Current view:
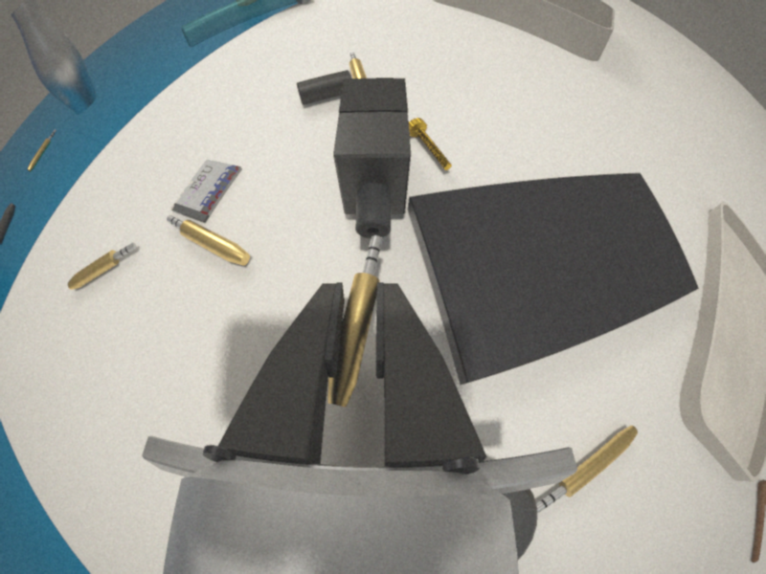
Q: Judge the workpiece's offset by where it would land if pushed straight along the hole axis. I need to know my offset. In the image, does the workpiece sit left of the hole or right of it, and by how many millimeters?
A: Right of it, 1 mm

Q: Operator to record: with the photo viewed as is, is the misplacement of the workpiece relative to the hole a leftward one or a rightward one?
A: Rightward

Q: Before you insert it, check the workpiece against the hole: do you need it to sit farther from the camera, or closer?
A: Farther

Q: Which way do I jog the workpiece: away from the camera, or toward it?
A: away

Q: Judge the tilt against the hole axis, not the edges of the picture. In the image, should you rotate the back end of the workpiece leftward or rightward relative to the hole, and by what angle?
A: Rightward, 12°

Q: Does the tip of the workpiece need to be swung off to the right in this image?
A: No.

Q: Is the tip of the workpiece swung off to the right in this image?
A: Yes.
